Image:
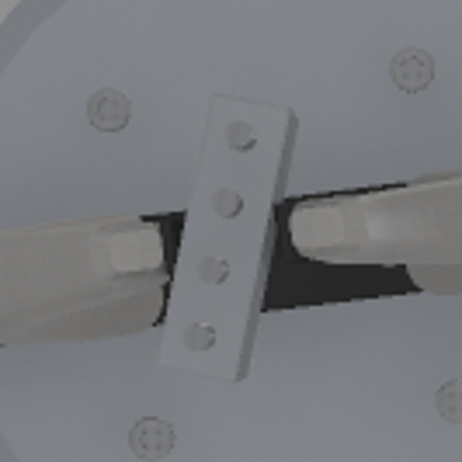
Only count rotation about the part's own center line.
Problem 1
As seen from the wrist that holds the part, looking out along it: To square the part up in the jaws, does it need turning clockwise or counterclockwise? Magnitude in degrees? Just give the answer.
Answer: 19° clockwise
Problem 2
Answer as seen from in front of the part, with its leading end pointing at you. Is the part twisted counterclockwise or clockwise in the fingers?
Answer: Clockwise
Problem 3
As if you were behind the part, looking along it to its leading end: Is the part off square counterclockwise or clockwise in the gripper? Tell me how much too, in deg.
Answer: 19° counterclockwise
